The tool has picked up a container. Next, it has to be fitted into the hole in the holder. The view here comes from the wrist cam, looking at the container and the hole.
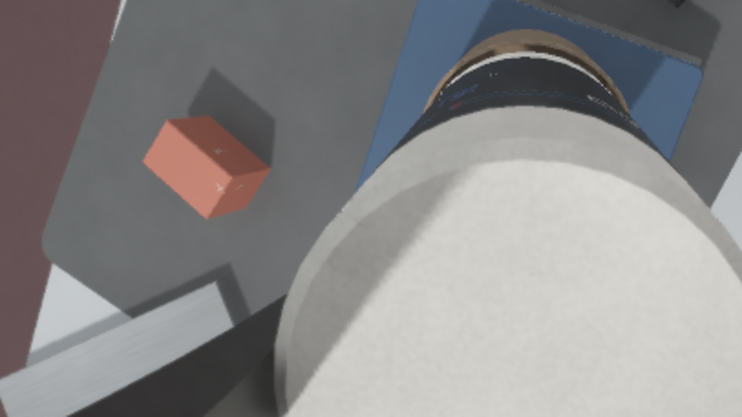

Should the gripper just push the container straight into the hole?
Yes. It's lined up and straight, so guide it straight in.
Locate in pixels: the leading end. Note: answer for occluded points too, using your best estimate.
[525, 155]
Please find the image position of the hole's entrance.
[526, 148]
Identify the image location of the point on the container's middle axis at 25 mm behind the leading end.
[525, 178]
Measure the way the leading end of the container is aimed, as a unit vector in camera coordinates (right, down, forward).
[0.02, -0.15, 0.99]
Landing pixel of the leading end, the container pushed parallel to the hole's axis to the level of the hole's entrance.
[525, 149]
